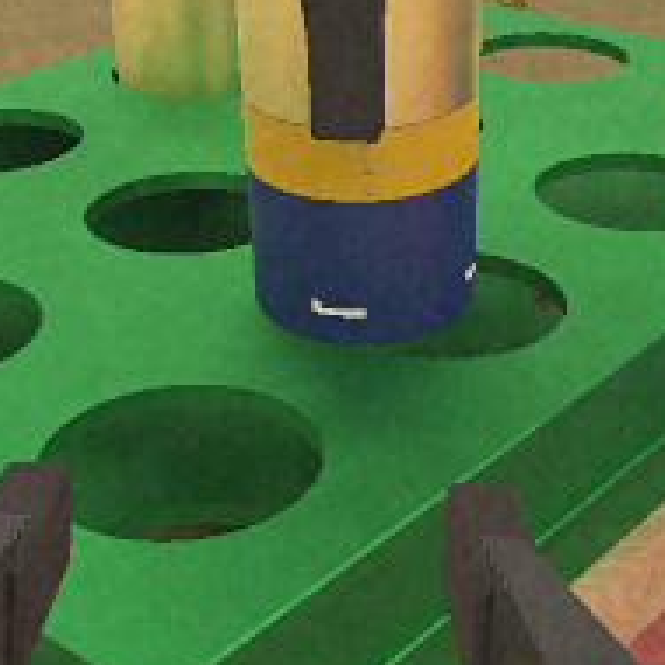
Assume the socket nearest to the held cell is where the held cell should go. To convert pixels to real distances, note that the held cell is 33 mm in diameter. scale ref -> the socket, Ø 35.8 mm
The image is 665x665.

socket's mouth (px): [447, 300]
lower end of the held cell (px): [365, 289]
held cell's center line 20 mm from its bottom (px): [362, 168]
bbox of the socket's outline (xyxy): [327, 250, 567, 358]
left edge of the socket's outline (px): [327, 300]
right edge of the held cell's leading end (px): [474, 289]
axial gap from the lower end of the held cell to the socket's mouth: 1.0 mm
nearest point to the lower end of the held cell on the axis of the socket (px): [447, 294]
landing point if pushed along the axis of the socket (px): [365, 295]
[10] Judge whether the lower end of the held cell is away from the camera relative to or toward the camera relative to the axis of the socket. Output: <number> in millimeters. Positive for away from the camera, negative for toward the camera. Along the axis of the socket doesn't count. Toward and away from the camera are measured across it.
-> 1.7
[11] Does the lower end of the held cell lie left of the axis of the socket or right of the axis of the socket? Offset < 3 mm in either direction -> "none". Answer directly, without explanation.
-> left
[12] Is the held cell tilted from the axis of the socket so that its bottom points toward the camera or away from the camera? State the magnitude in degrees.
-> away, 3°
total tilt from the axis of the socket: 3°
